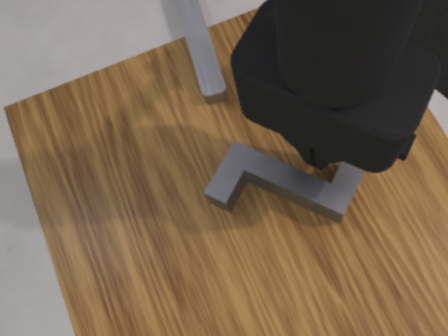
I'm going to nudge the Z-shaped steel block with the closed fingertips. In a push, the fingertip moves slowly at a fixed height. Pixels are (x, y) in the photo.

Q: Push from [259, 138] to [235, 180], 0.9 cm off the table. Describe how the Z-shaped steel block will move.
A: It slides, and turns counterclockwise by about 30° (seen from above).
